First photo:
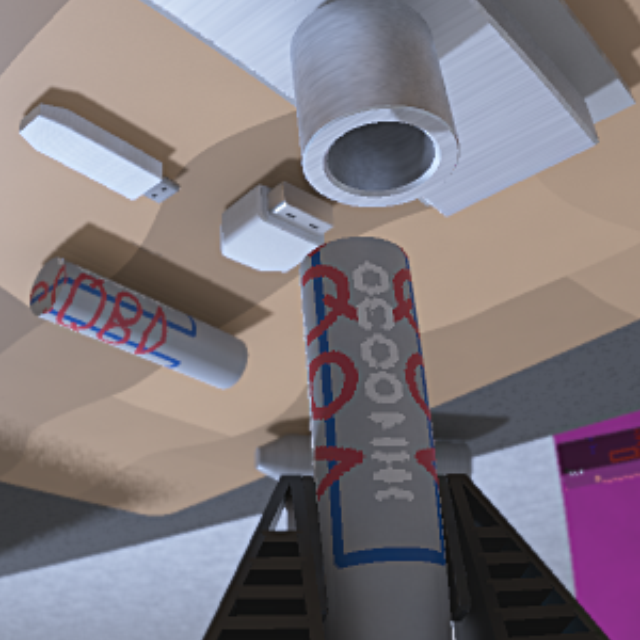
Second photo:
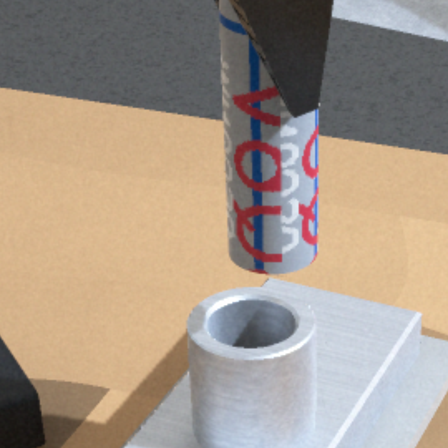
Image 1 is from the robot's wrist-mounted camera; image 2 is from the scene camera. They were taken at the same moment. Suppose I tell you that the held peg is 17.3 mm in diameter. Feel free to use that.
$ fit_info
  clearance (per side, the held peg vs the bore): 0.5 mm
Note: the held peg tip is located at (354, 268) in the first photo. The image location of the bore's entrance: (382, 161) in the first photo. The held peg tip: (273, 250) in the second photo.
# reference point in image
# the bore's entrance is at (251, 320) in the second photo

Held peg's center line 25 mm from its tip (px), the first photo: (370, 416)
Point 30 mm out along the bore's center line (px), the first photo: (406, 317)
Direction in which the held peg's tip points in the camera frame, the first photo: [0.00, -0.92, 0.39]
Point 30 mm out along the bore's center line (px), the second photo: (247, 190)
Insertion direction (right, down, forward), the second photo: [-0.01, 0.81, 0.58]
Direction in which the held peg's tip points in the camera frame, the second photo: [-0.01, 0.81, 0.58]
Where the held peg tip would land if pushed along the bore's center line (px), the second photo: (274, 334)
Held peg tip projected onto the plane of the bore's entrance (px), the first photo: (341, 170)

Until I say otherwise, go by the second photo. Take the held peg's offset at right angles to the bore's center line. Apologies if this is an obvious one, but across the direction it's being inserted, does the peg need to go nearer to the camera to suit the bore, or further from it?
further

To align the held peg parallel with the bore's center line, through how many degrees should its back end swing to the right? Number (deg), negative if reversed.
0
